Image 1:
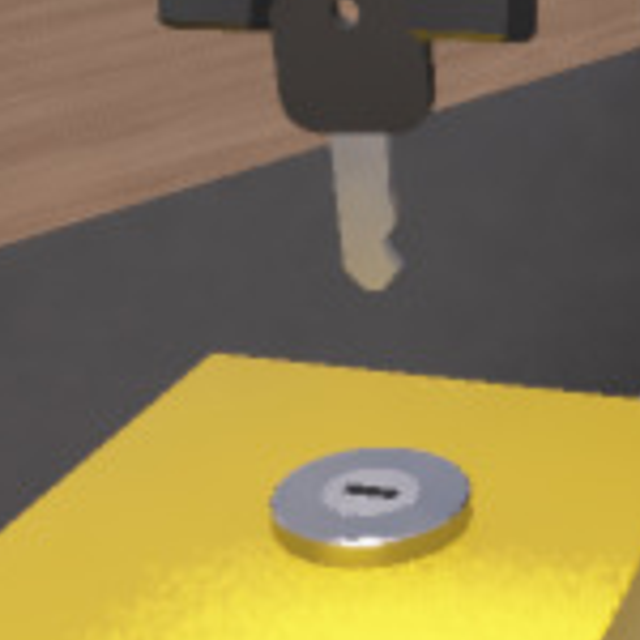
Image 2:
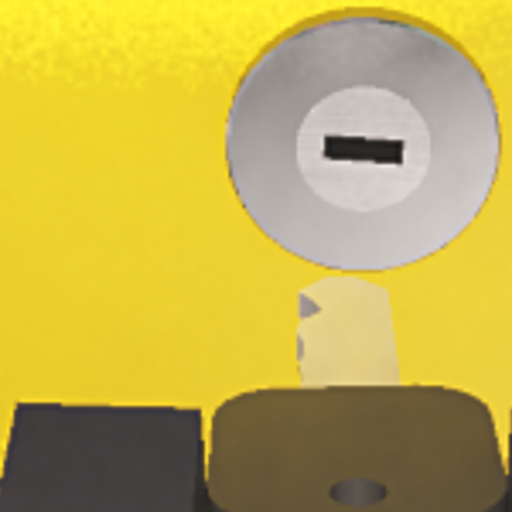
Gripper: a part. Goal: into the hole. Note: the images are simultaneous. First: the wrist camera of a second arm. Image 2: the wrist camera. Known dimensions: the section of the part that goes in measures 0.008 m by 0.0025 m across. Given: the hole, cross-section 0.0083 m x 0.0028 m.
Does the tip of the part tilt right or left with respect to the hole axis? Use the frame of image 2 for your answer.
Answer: Left
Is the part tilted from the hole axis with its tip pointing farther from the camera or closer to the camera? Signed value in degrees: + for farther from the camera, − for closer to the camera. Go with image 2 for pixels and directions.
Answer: 2
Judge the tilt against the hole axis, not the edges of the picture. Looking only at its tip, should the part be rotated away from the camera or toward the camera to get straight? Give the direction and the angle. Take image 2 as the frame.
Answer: Toward the camera, 2°
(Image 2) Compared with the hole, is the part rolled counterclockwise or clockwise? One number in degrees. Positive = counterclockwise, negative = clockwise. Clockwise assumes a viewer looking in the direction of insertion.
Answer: 5
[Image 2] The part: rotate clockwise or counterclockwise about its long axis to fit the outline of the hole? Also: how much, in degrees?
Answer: 5° clockwise
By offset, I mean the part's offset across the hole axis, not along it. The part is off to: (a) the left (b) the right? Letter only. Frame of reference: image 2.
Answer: a
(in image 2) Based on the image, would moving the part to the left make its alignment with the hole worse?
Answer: Yes
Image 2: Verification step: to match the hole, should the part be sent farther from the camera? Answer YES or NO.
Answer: NO
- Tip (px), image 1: (377, 285)
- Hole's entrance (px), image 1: (370, 491)
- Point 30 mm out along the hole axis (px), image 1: (357, 298)
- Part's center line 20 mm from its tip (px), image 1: (363, 149)
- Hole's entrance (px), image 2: (363, 149)
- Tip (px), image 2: (340, 289)
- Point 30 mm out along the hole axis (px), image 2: (369, 271)
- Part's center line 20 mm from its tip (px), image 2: (348, 390)
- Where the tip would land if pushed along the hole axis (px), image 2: (339, 159)
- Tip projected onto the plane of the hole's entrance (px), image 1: (390, 489)
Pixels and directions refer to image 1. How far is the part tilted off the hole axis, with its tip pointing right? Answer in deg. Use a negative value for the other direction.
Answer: 2
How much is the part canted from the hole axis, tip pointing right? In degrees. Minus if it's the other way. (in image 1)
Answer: 2
